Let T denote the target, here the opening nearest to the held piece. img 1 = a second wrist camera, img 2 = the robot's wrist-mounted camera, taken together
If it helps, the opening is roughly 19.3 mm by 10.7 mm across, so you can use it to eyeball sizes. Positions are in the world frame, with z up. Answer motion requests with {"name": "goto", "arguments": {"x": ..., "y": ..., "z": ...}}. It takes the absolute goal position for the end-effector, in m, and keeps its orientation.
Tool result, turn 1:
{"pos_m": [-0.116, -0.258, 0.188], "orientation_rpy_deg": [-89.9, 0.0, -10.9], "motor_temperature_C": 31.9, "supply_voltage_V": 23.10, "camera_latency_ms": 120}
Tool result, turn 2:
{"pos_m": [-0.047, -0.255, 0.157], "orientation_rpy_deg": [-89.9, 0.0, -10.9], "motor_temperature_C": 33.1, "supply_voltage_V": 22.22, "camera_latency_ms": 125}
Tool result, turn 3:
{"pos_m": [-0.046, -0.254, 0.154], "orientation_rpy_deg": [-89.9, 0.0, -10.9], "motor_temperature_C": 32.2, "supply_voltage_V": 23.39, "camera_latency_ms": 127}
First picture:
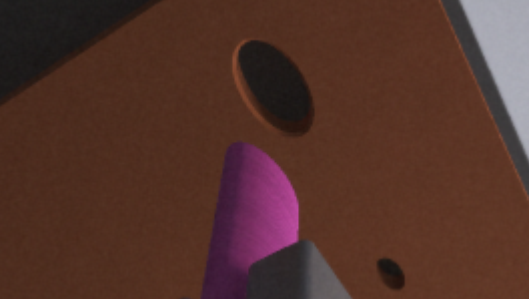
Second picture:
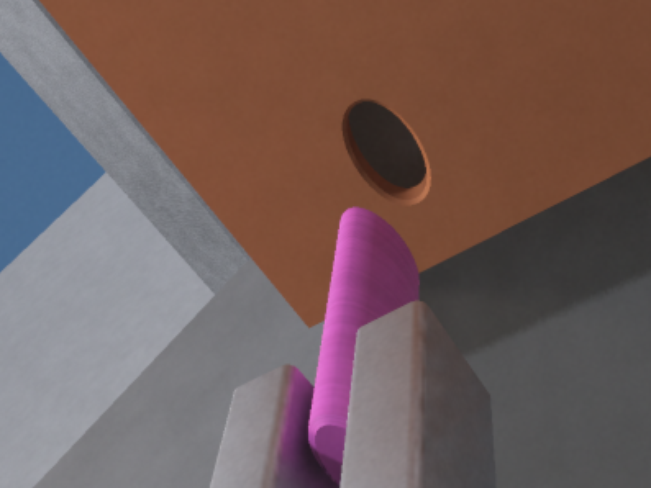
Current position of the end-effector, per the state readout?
[-0.046, -0.254, 0.154]

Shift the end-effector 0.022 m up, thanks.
{"name": "goto", "arguments": {"x": -0.046, "y": -0.254, "z": 0.176}}
